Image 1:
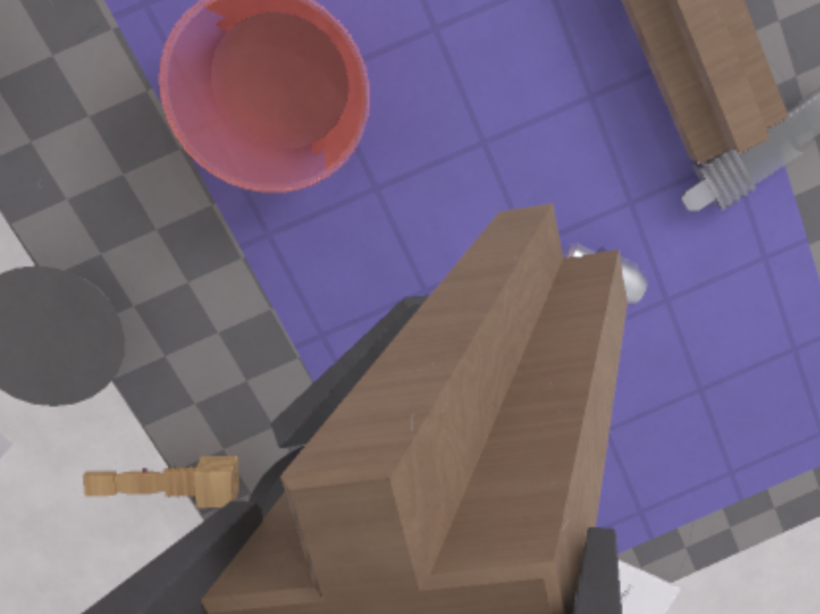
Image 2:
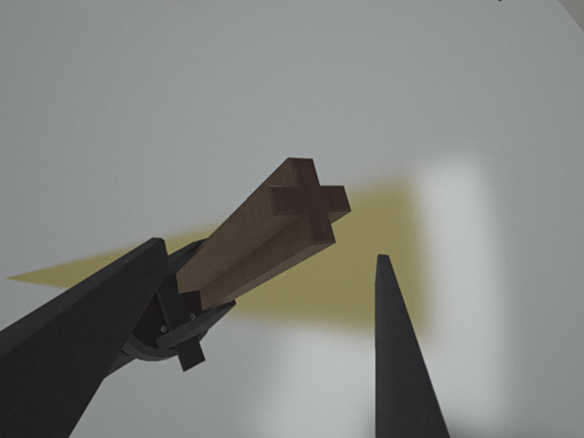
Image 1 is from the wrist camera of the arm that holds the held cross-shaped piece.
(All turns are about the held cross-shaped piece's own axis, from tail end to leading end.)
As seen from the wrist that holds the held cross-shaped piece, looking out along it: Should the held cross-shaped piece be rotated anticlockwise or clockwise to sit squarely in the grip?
clockwise
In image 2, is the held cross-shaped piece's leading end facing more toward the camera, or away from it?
toward
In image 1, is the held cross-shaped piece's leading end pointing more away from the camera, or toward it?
away
